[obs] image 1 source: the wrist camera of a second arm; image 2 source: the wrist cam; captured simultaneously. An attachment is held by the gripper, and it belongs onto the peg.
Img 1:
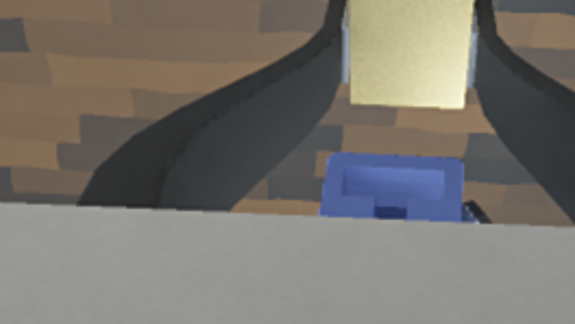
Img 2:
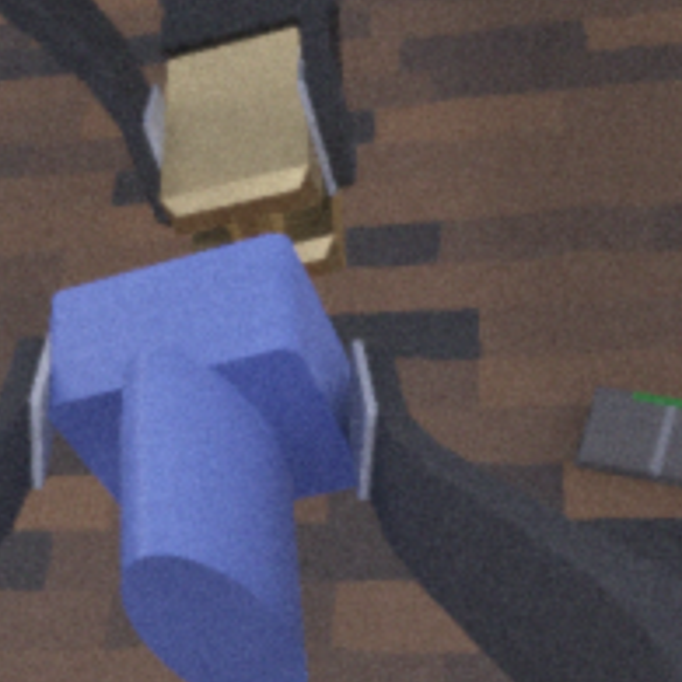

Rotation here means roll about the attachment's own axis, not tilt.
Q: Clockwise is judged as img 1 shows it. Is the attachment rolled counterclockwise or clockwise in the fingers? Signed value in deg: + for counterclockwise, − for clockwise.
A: -21
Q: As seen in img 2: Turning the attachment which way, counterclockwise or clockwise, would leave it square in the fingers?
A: clockwise
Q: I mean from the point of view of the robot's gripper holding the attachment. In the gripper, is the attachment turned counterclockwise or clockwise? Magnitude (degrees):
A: counterclockwise, 21°
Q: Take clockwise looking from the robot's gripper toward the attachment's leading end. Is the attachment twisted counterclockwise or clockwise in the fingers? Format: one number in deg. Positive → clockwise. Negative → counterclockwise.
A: -21
